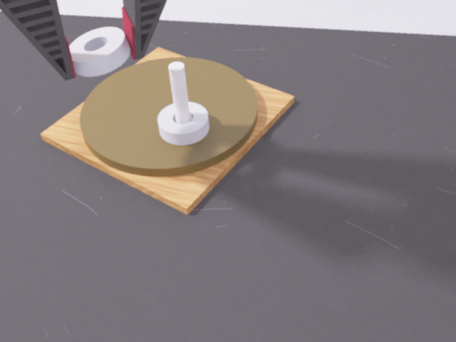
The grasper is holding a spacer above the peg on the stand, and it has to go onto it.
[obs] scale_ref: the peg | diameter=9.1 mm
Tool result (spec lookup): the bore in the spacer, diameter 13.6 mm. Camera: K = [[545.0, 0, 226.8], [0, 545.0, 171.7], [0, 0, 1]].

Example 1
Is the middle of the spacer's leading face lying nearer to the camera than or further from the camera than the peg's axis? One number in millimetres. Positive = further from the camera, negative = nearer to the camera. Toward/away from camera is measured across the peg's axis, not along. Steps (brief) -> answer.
Lower end at (102, 58), peg at (176, 66)
Gap along the axis ≈ 17.5 mm
Pushed straight on, it lands at (108, 85)
Its miss has a component of 8.2 px nearer to the camera
Scale that way ≈ 0.98 px/mm
Offset = 8.2 / 0.98 = 8.4 mm
So: -8.4
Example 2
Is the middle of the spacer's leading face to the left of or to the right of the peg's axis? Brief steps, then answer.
Lower end at (102, 58), peg at (176, 66)
Gap along the axis ≈ 17.5 mm
Pushed straight on, it lands at (108, 85)
Its miss has a component of 69.8 px to the left
Scale that way ≈ 1.74 px/mm
Offset = 69.8 / 1.74 = 40.1 mm
So: left
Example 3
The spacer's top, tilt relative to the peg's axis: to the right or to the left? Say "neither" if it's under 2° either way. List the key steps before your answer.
Lower end at (102, 58)
10 mm back along its center line: (95, 43)
If it were straight, that would be at (98, 43)
The difference has a component of 3.4 px to the left
At about 1.9 px/mm, that's 3.4 / 1.9 = 1.8 mm
Its top leans asin(1.8 / 10) = 10° that way, so its lower end points to the right
So: left
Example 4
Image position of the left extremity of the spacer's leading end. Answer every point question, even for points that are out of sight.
(74, 68)
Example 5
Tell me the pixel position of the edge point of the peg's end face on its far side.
(175, 62)
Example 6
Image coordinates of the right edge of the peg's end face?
(183, 65)
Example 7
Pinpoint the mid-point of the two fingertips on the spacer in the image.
(100, 58)
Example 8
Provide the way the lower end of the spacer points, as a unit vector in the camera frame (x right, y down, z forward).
[0.22, 0.68, 0.69]
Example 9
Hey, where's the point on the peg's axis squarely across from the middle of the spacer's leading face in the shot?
(172, 40)
